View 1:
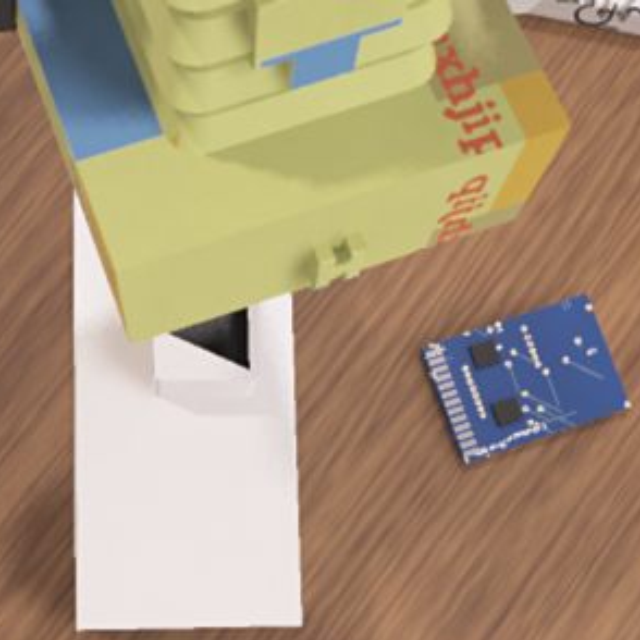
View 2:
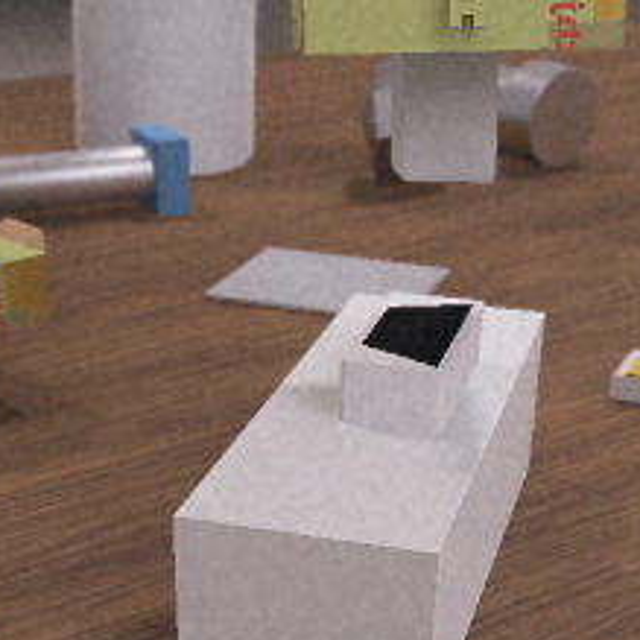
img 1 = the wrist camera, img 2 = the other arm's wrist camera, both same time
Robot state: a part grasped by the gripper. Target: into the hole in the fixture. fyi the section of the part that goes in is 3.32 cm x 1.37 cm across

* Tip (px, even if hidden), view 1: [231, 176]
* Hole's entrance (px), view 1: [204, 271]
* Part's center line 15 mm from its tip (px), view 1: [234, 95]
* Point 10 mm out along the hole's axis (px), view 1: [209, 244]
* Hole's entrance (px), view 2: [415, 329]
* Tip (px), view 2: [438, 173]
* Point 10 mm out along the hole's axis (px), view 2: [419, 271]
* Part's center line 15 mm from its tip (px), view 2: [439, 74]
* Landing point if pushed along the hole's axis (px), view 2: [428, 326]
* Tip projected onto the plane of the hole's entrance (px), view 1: [215, 259]
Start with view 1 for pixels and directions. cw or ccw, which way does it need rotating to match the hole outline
cw
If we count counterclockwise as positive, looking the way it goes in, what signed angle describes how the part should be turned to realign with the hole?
-18°
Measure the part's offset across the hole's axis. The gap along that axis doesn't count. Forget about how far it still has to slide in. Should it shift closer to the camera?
Yes
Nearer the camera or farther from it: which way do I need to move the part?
Nearer the camera.
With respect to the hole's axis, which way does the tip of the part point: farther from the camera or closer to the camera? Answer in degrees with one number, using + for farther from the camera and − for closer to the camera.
-6
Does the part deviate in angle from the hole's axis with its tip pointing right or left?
Right
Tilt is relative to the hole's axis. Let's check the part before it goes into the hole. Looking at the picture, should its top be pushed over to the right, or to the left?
Right
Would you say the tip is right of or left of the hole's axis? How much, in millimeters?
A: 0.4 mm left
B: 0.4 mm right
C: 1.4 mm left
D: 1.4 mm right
D
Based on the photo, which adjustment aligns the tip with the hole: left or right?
Left
